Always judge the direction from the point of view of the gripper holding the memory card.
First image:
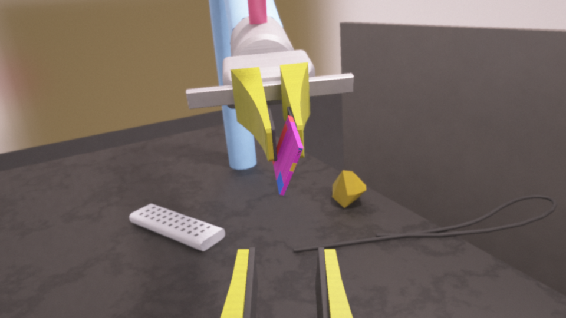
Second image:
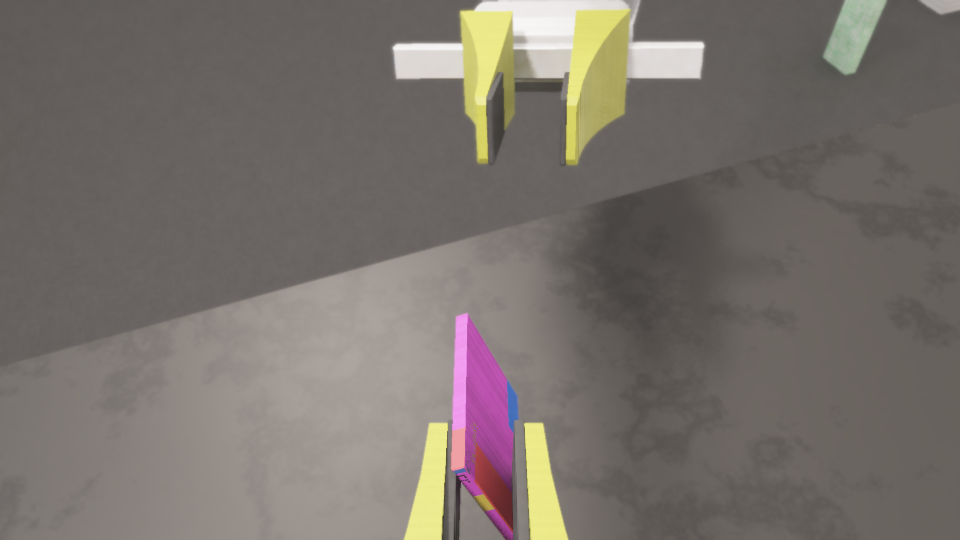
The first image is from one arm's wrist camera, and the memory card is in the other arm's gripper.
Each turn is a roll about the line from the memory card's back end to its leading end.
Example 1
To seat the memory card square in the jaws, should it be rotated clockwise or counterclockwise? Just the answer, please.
Clockwise
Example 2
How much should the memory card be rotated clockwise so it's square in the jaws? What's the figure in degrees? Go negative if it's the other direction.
22.9
